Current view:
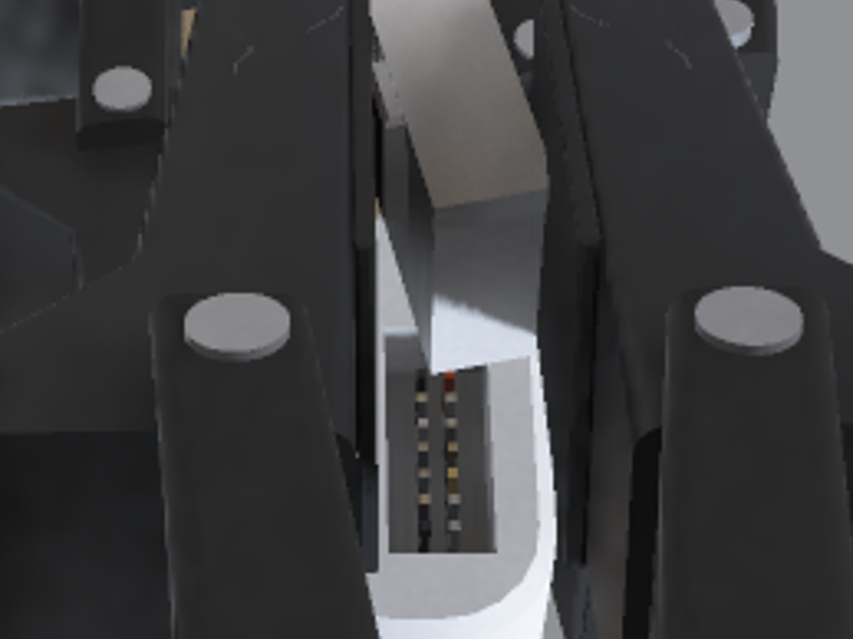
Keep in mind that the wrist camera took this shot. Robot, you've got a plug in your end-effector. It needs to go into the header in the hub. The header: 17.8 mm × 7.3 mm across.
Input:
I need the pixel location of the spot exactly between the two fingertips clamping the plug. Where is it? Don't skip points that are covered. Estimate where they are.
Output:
[450, 120]
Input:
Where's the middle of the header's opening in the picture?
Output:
[438, 437]
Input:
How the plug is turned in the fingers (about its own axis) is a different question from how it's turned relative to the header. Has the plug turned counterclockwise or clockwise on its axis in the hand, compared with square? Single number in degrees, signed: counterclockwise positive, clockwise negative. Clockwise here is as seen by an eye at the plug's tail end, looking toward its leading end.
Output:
12
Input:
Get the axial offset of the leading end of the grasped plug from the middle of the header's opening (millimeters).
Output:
23.2 mm
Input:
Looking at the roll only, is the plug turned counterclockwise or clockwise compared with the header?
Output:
counterclockwise
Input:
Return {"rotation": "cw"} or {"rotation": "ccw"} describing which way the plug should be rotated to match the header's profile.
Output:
{"rotation": "cw"}
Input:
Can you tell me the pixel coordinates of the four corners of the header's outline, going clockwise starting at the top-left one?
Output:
[384, 327], [486, 326], [496, 553], [388, 554]
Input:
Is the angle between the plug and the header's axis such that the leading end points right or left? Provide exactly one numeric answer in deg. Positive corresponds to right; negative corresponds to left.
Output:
1
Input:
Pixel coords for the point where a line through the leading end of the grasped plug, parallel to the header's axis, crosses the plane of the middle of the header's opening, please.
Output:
[435, 440]
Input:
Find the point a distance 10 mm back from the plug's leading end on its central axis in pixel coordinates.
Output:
[452, 151]
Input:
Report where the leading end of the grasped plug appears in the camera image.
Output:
[448, 259]
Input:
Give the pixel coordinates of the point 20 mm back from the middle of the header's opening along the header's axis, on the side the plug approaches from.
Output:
[449, 283]
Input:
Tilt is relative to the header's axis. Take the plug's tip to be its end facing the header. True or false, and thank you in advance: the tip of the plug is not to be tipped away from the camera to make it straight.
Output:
False
